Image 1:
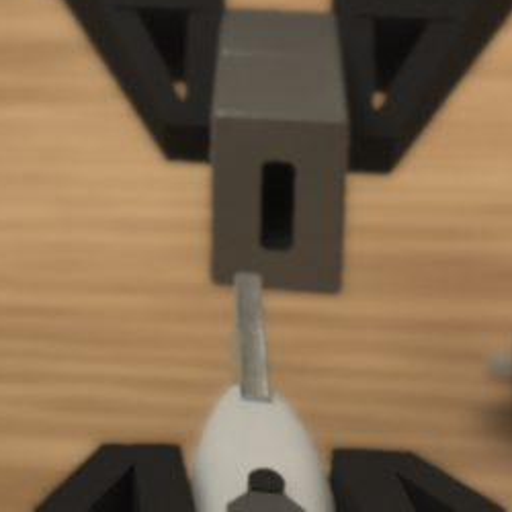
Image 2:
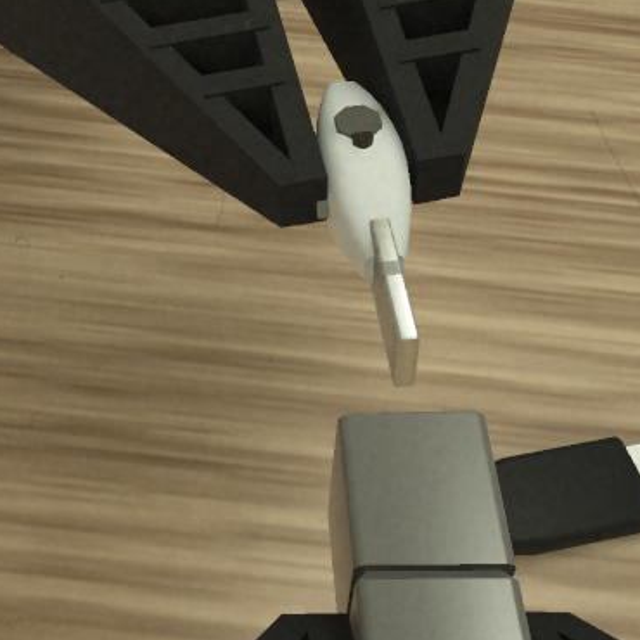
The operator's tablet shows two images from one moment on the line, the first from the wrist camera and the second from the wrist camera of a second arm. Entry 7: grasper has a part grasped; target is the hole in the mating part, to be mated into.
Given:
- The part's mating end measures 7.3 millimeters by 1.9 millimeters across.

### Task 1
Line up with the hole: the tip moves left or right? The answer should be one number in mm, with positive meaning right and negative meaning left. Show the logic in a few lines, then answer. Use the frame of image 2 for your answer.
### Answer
Tip at [406, 363], hole at [400, 463]
Gap along the axis ≈ 10.9 mm
Pushed straight in, it lands at [425, 480]
Its miss has a component of 21.6 px right
Scale that way ≈ 12.97 px/mm
Offset = 21.6 / 12.97 = 1.7 mm
Answer: -1.7
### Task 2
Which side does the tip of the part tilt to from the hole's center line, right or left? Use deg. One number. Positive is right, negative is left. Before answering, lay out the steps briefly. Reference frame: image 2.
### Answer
Tip at [406, 363]
30 mm back along its center line: [349, 126]
If it were straight, that would be at [367, 117]
The difference has a component of 19.3 px left
At about 9.71 px/mm, that's 19.3 / 9.71 = 2.0 mm
Its back end leans asin(2.0 / 30) = 4° that way, so its tip points right
Answer: 4
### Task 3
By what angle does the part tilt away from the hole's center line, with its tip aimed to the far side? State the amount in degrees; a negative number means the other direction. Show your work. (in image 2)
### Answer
Tip at [406, 363]
30 mm back along its center line: [349, 126]
If it were straight, that would be at [367, 117]
The difference has a component of 5.6 px to the far side
At about 6.68 px/mm, that's 5.6 / 6.68 = 0.8 mm
Its back end leans asin(0.8 / 30) = 2° that way, so its tip points to the near side
Answer: -2
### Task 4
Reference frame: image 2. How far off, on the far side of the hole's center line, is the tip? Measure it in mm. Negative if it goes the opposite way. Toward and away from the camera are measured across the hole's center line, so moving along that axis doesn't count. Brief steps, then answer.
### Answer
Image 2: tip at [406, 363], hole at [400, 463]
Image 1: tip at [245, 313], hole at [277, 206]
Let g be the gap along the axis, d the offset away from image 2's camera, and s the offset to the right in image 2
s ≈ 1.7 mm
In image 2 it looks 8.1 mm out along the axis: 0.88 g - 0.47 d = 8.1
In image 1 it looks 7.8 mm out along the axis: 0.49 g + 0.86 d - 0.17 s = 7.8
Solving: g = 10.9 mm, d = 3.2 mm
Answer: 3.2
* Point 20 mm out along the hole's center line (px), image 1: [277, 356]
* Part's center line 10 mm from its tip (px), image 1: [251, 404]
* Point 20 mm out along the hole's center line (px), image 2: [371, 259]
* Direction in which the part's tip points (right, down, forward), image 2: [0.04, 0.69, -0.73]
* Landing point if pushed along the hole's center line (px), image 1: [248, 236]
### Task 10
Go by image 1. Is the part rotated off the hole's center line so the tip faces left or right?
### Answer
Left
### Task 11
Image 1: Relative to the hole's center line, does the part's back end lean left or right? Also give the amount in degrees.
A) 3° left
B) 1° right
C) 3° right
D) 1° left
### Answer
C
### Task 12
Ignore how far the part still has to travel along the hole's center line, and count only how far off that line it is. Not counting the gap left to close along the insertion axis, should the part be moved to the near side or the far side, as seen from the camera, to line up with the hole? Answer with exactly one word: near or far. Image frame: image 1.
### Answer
near
